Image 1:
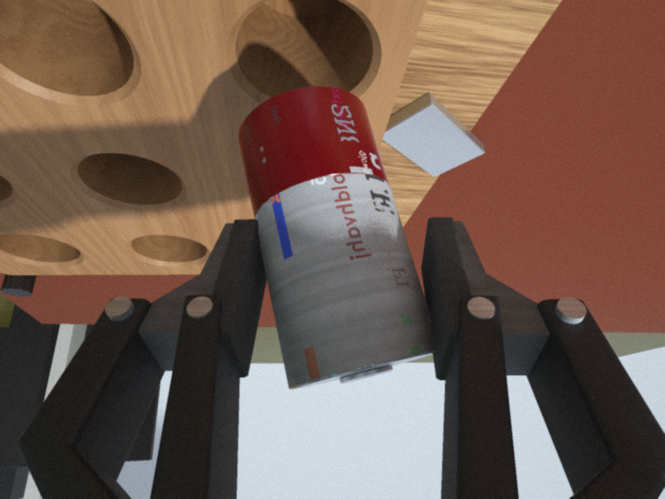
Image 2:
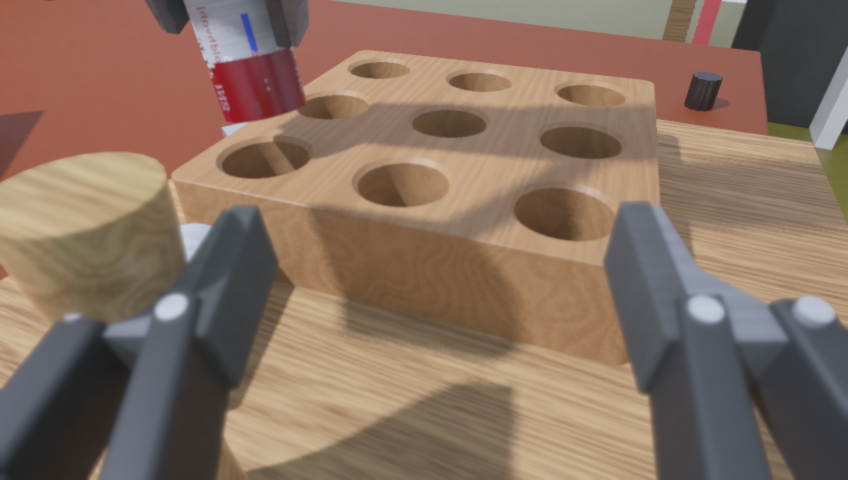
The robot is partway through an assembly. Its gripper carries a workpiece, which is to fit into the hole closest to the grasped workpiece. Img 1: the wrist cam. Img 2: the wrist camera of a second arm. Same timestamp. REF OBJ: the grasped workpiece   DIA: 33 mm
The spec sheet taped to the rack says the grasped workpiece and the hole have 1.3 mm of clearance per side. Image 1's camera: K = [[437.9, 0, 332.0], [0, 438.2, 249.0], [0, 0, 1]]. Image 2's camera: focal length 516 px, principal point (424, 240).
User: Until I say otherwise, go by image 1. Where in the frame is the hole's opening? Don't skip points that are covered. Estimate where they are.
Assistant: (305, 62)
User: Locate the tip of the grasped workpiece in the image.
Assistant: (303, 129)
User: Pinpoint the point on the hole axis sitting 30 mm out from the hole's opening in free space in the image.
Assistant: (307, 158)
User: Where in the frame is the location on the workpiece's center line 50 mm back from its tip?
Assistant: (352, 320)
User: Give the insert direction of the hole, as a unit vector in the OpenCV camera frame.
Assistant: [-0.04, -0.91, 0.41]
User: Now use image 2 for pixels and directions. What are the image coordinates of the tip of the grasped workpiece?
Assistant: (266, 111)
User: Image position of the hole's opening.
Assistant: (265, 155)
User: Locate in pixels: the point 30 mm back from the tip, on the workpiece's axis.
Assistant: (242, 32)
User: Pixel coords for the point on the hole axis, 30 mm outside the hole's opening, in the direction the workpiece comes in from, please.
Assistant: (251, 84)
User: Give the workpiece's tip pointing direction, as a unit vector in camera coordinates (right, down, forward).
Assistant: [0.16, 0.87, 0.46]
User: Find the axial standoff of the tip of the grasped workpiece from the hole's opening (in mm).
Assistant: 17.3 mm
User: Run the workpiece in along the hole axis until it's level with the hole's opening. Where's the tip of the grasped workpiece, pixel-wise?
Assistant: (274, 150)
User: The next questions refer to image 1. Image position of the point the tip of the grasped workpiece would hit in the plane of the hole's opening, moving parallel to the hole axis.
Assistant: (302, 78)
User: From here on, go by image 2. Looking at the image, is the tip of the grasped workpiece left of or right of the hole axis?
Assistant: Right
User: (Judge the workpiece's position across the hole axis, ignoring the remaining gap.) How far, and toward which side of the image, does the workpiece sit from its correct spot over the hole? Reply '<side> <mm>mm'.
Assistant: right 3.7mm
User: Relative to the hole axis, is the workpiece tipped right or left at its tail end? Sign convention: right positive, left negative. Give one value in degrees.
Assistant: -7
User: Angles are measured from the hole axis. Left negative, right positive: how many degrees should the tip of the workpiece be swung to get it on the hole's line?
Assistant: -7°
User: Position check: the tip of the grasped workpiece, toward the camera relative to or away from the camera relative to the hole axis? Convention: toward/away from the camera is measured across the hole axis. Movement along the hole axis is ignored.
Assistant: Away
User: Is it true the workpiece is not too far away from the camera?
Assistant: No
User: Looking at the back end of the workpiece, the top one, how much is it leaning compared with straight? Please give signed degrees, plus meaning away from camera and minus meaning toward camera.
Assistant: +11°
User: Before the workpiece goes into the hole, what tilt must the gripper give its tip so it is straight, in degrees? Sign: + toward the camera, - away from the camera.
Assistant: -11°
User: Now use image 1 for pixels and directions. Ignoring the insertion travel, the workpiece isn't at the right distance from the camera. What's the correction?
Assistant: Bring it closer to the camera.
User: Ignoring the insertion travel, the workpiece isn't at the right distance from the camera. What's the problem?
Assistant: It's too far from the camera.
